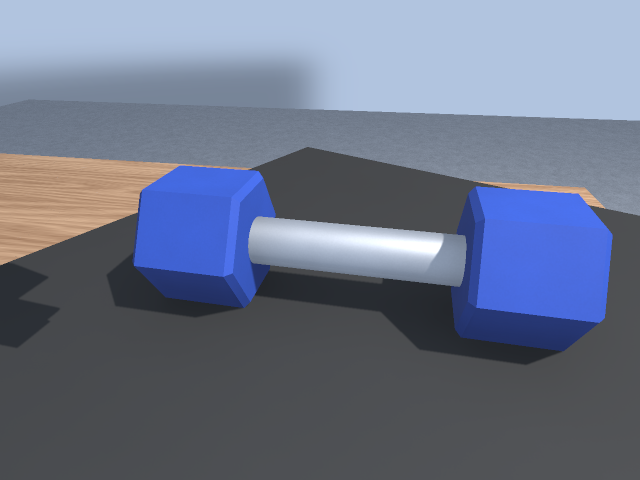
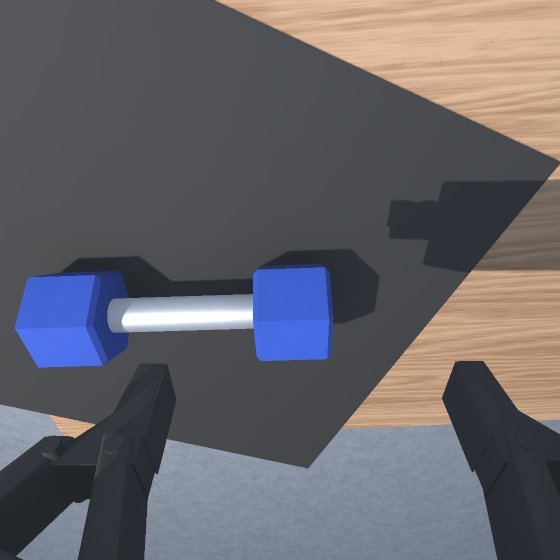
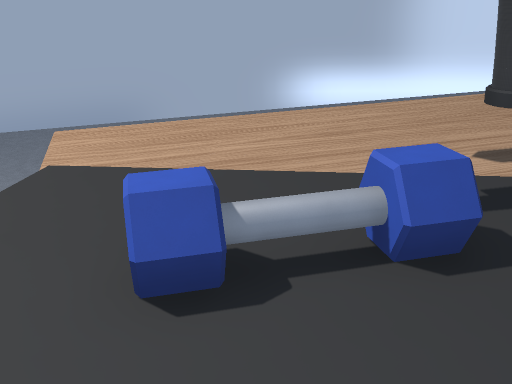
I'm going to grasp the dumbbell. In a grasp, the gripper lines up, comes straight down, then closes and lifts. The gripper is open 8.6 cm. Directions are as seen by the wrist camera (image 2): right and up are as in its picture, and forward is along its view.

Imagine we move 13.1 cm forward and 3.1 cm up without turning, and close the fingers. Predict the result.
It slips out of the fingers as they lift.

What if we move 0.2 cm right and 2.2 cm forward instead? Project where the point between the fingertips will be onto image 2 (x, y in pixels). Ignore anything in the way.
(311, 366)

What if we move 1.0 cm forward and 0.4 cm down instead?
(307, 386)

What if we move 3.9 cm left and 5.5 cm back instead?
(107, 462)

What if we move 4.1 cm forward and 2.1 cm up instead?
(302, 304)

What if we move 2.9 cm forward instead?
(304, 362)

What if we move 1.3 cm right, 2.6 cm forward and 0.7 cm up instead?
(338, 345)

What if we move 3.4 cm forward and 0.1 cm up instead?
(303, 357)
